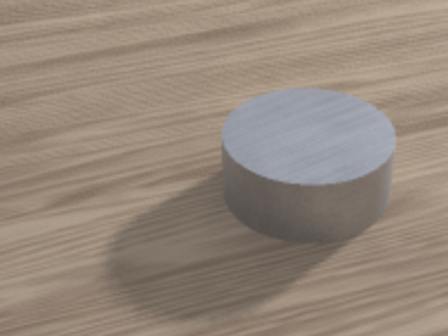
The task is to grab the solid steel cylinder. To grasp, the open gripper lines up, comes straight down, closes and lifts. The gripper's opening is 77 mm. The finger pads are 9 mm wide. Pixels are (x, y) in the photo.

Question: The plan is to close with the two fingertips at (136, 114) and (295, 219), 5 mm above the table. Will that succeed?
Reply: No
